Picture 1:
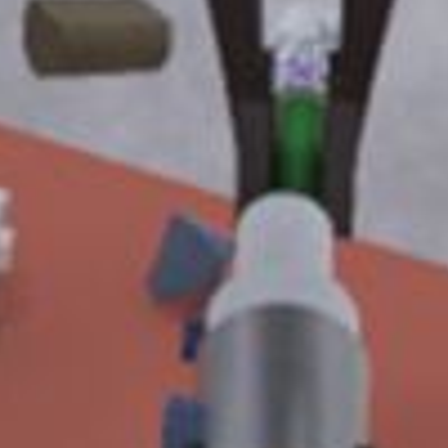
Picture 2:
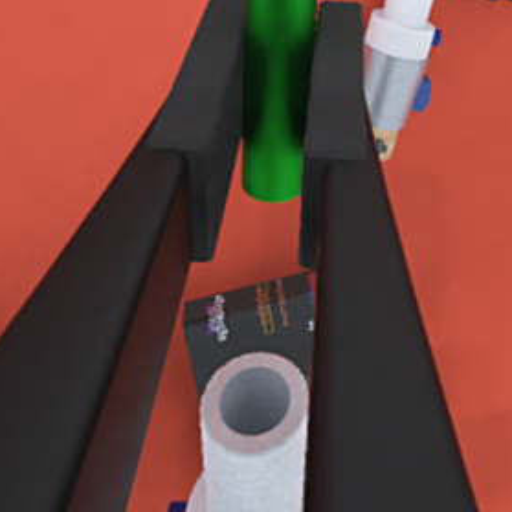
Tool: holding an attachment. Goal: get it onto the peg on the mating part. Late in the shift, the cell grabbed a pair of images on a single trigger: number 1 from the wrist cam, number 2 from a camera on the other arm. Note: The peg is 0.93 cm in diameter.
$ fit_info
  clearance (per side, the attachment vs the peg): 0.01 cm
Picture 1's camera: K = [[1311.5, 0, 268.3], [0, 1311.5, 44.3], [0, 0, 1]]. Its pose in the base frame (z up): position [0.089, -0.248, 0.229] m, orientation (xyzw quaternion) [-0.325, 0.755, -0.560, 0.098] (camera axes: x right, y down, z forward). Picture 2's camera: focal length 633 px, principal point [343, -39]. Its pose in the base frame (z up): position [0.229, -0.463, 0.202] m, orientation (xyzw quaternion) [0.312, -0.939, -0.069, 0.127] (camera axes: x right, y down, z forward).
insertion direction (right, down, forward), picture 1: [0.07, -0.43, 0.90]
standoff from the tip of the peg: 25.2 mm
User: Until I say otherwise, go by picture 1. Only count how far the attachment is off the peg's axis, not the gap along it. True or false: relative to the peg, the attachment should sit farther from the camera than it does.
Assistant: True
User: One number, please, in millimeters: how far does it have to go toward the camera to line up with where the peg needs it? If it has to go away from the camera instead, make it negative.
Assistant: -12.5 mm
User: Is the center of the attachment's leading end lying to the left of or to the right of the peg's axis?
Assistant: left
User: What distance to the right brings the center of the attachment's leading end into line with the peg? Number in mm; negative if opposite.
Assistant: 1.1
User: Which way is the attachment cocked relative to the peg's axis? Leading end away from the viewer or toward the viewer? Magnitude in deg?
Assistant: toward, 1.5°
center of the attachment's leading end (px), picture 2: [255, 399]
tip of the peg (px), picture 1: [293, 212]
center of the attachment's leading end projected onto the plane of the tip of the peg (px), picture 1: [293, 150]
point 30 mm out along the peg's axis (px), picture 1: [283, 316]
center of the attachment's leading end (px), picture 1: [284, 232]
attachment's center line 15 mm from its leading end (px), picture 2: [257, 476]
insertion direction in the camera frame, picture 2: [0.07, -0.96, -0.29]
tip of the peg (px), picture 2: [274, 181]
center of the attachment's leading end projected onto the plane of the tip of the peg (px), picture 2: [260, 244]
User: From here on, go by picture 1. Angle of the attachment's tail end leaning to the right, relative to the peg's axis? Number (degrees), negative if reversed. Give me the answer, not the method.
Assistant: 2.7
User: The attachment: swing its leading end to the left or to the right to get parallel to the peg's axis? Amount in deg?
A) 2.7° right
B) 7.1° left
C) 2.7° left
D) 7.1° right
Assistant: A
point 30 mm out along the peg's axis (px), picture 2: [267, 346]
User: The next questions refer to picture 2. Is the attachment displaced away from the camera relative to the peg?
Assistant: No
